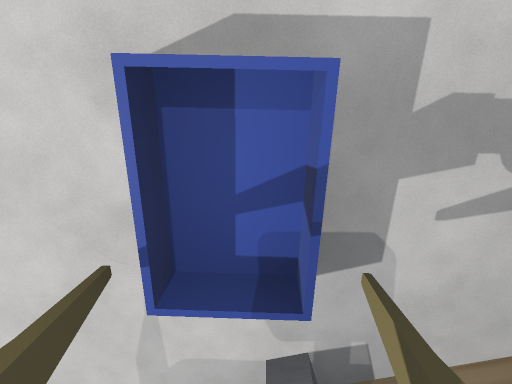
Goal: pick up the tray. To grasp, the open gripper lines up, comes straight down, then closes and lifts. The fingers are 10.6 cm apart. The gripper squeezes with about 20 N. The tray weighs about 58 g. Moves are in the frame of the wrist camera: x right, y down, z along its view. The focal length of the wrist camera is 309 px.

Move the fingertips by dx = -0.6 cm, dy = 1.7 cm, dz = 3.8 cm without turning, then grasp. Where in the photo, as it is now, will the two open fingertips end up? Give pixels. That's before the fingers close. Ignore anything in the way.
(132, 283) and (326, 289)

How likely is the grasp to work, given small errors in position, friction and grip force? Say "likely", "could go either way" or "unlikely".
could go either way

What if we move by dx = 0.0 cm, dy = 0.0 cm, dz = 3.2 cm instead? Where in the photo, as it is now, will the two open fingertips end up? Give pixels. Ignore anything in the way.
(138, 254) and (339, 260)

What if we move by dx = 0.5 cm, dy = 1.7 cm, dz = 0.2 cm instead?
(124, 309) and (372, 317)

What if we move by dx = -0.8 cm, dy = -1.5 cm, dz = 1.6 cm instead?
(110, 230) and (332, 236)
